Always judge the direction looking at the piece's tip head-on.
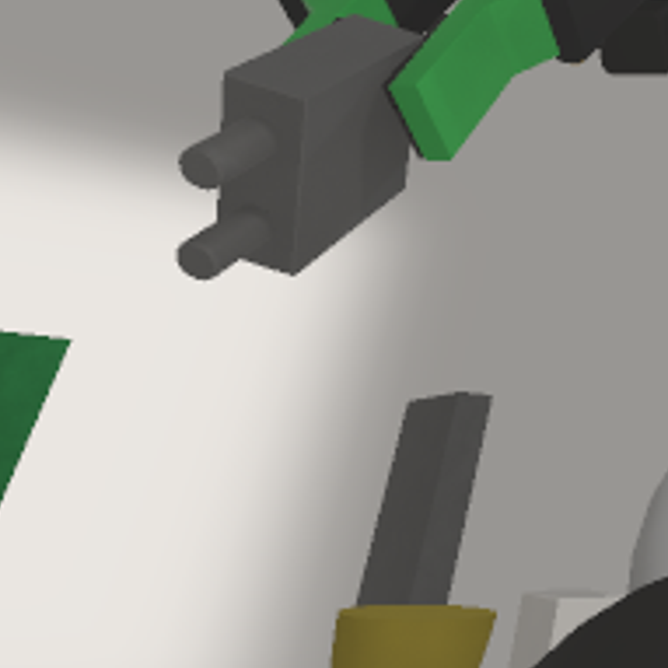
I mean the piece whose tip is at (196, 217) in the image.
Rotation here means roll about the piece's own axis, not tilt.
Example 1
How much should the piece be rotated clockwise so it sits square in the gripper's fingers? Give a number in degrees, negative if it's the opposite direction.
-20
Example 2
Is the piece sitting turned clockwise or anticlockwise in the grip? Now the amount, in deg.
Clockwise, 20°
